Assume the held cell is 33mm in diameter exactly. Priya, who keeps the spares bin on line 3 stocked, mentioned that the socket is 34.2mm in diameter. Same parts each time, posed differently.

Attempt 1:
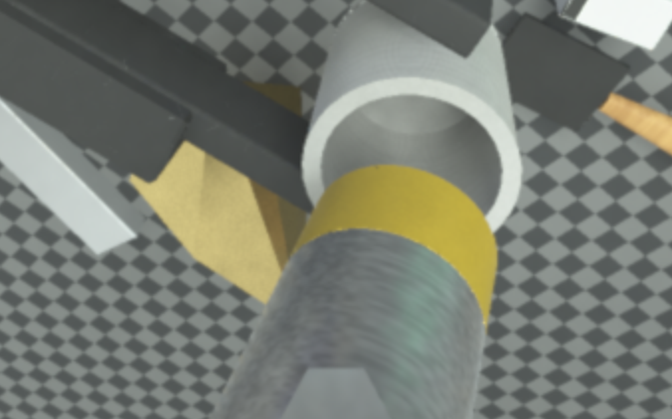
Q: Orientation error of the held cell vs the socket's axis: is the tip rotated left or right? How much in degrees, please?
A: right, 9.9°
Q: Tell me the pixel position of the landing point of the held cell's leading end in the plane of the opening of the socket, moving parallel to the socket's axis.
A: [404, 194]

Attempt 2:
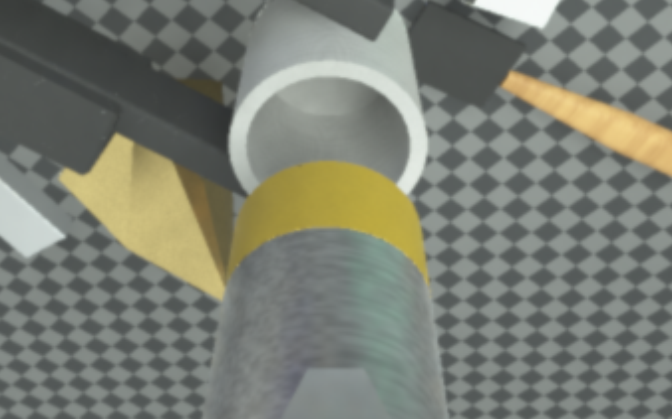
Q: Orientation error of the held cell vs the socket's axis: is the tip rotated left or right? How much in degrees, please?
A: right, 0.4°
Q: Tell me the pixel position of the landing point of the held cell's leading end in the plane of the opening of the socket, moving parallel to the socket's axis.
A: [328, 148]
